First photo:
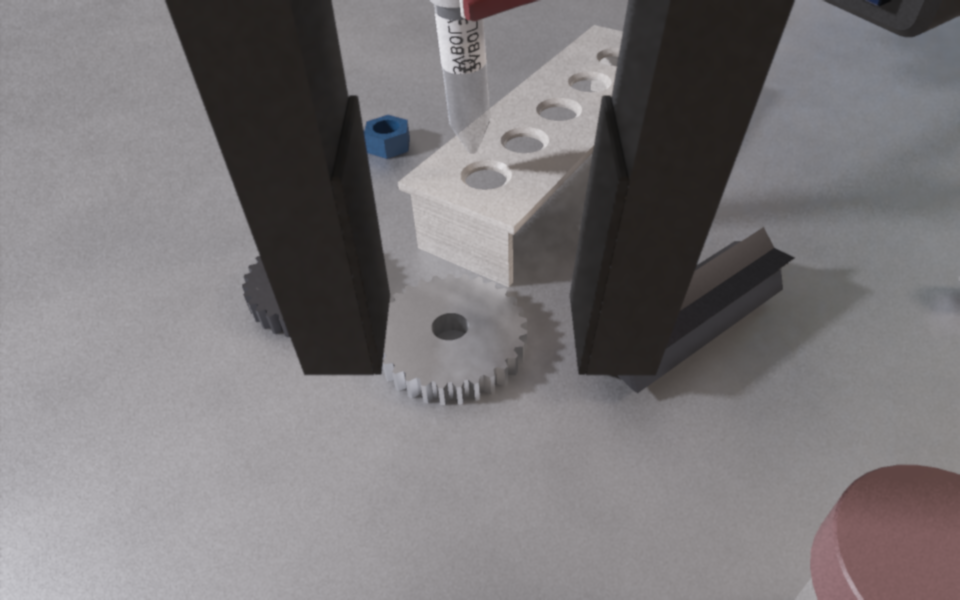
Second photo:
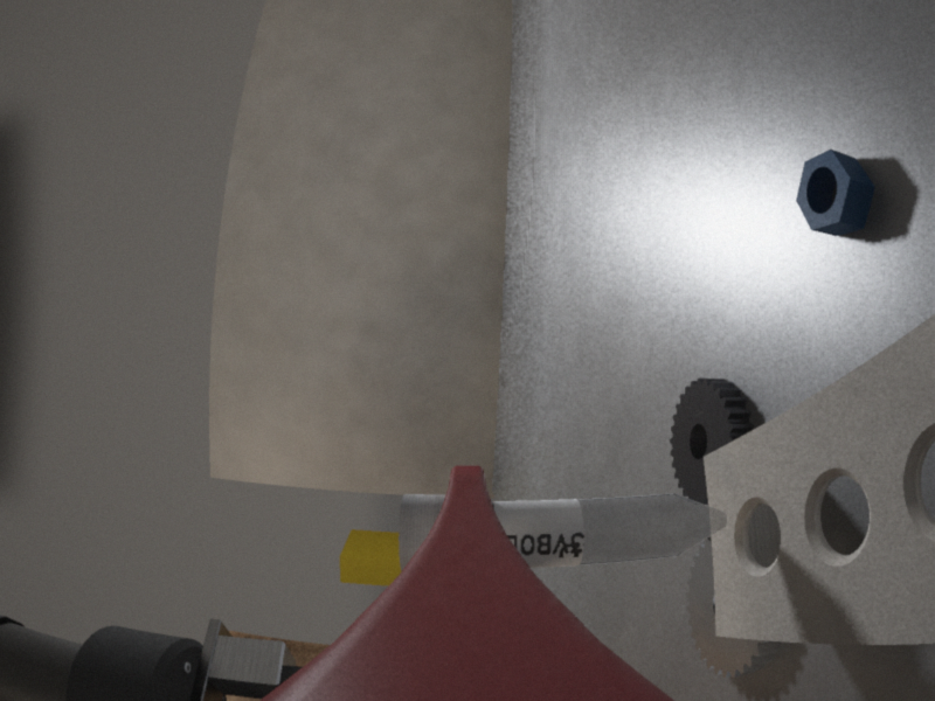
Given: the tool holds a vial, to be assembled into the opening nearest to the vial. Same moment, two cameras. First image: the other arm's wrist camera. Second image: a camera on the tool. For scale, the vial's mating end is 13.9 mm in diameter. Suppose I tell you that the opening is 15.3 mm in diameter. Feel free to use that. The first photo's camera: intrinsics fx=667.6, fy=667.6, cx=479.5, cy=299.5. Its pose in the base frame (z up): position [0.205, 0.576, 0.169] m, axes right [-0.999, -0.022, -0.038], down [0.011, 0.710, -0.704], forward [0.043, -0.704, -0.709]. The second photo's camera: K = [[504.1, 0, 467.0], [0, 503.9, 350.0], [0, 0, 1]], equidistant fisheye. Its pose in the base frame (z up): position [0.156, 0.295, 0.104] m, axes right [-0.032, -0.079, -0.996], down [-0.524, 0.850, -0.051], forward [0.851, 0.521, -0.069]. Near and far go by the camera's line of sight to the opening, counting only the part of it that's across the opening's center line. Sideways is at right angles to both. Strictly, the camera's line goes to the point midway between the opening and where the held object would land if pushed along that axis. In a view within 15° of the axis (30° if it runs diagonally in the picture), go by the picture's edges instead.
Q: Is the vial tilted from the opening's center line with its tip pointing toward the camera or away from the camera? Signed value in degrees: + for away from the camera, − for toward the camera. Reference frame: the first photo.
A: +4.4

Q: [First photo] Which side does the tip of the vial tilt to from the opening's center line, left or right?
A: Right

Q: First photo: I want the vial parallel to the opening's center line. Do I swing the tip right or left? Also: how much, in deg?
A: Left, 2.1 deg

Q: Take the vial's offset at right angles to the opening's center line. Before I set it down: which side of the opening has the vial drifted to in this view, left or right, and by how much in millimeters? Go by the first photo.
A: Left, 4.2 millimeters

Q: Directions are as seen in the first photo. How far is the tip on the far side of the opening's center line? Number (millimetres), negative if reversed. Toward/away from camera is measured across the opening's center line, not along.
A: +2.5
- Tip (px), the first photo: (472, 150)
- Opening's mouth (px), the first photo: (485, 174)
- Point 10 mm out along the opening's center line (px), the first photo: (484, 150)
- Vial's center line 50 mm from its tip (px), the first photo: (459, 12)
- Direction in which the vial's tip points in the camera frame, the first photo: [0.07, 0.64, 0.76]
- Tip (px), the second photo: (723, 519)
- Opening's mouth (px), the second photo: (756, 536)
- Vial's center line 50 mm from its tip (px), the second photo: (499, 534)
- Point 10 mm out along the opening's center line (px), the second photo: (720, 541)
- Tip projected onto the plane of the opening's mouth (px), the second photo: (753, 516)
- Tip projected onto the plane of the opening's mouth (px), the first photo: (473, 171)
